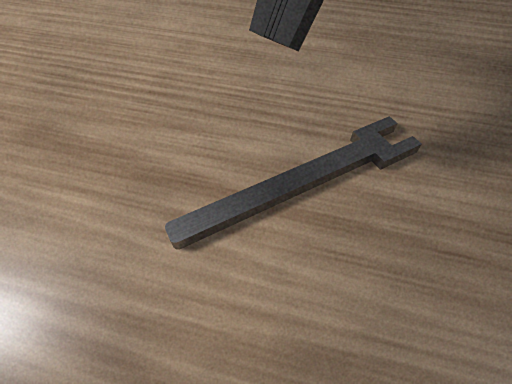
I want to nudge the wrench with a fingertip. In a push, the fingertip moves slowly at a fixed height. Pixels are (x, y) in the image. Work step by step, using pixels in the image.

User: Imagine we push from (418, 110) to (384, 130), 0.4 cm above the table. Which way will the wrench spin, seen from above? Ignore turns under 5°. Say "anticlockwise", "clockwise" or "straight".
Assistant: Center of mass: (310, 174)
Looking along the push, its line passes 0.1 cm right of the center of mass.
That leaves almost no lever to turn it.
Answer: straight
